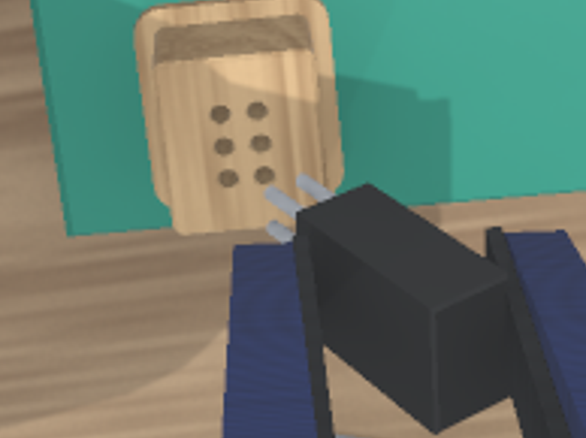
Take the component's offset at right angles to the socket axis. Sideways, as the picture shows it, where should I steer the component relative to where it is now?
Further left
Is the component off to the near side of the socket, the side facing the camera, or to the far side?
far
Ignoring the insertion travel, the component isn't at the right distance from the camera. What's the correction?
Bring it closer to the camera.
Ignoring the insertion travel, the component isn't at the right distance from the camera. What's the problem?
It's too far from the camera.
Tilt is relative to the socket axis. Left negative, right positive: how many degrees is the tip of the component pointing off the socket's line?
-32°
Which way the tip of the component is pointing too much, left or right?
It points too much to the left.
